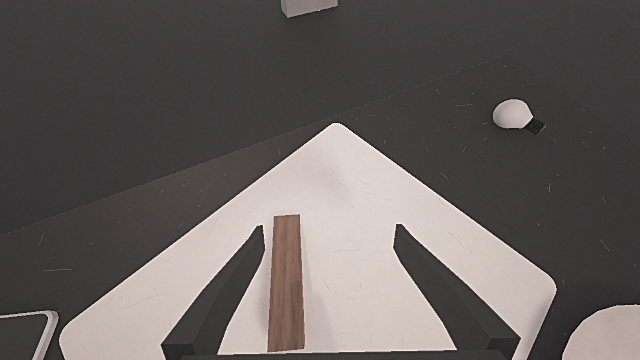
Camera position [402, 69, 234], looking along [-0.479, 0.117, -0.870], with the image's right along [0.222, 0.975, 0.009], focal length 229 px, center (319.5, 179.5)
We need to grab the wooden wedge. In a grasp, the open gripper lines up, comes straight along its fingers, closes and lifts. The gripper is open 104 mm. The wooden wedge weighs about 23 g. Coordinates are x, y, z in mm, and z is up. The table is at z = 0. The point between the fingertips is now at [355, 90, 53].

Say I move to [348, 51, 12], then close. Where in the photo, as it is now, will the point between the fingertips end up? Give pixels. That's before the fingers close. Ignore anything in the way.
[286, 250]

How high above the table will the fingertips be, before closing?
12 mm

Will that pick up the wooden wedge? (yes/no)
yes
